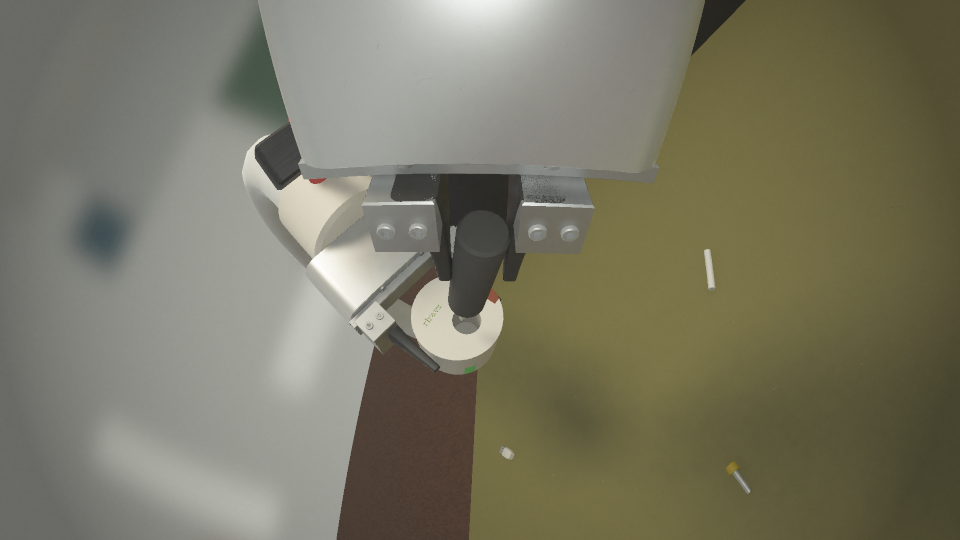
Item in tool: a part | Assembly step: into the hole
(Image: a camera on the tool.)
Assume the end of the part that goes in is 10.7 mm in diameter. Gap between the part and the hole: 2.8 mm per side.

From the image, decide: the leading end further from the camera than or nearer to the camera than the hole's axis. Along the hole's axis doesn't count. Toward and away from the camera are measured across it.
nearer
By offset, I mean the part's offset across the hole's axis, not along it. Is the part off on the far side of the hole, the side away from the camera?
No
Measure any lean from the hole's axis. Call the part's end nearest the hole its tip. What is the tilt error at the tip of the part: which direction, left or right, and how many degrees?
Left, 4.2°
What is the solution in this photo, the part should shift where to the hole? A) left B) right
B
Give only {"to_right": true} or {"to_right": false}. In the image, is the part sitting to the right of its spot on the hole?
{"to_right": false}
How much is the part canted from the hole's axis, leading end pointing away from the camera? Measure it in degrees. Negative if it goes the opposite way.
+1.5
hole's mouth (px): (466, 320)
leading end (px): (461, 318)
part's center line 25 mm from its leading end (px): (466, 302)
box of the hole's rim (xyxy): [452, 306, 481, 334]
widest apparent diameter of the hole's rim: 29 px
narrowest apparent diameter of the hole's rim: 27 px
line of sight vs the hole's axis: 18.9°
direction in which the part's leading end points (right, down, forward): [-0.12, 0.43, 0.90]
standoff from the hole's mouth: 14.4 mm
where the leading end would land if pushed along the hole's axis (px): (461, 327)
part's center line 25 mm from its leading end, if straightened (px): (462, 300)
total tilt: 4.4°
